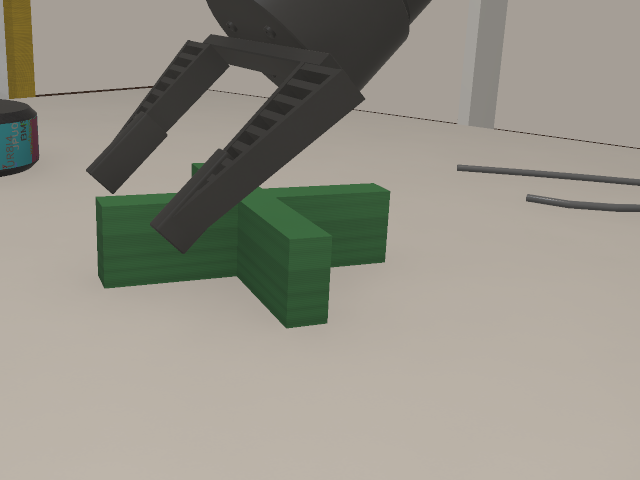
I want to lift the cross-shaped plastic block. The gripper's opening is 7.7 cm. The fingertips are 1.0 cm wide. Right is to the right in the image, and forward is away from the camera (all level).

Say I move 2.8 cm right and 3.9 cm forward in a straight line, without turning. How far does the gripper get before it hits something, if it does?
About 2.7 cm
